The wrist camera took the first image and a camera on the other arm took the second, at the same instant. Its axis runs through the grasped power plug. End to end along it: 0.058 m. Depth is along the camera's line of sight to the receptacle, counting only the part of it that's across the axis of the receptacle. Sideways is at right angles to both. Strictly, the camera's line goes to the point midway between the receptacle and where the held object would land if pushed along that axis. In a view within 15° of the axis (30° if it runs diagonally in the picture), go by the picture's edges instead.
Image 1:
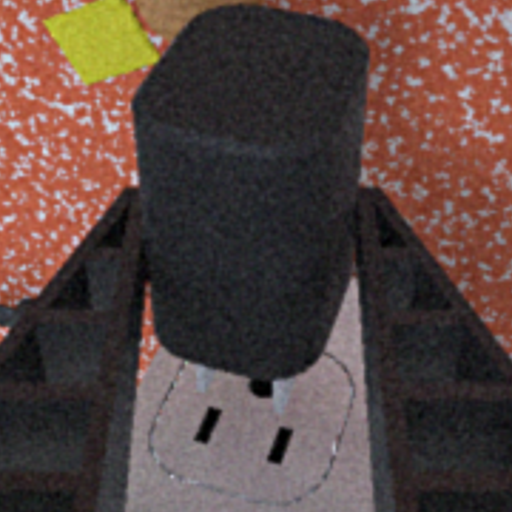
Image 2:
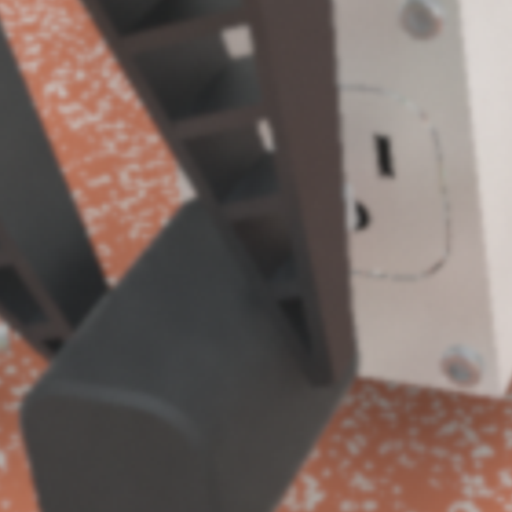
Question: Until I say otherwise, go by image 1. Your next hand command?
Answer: It's lined up and straight, so guide it straight in.
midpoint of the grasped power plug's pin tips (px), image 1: (256, 364)
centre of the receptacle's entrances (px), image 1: (253, 411)
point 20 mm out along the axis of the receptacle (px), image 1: (253, 332)
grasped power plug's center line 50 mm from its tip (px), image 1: (254, 117)
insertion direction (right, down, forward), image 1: [0.00, 0.77, 0.64]
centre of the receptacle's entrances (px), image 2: (348, 181)
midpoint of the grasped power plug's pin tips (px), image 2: (313, 227)
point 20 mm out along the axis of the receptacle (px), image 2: (293, 258)
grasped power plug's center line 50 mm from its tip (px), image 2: (151, 457)
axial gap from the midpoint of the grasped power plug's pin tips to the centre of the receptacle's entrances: 12.1 mm
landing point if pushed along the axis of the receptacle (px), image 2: (345, 182)
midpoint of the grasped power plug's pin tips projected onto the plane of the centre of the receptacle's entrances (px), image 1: (256, 410)
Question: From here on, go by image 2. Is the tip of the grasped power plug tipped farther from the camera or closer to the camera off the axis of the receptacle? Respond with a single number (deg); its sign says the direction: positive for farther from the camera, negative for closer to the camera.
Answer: 0
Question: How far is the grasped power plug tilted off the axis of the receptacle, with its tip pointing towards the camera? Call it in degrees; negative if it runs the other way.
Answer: 0
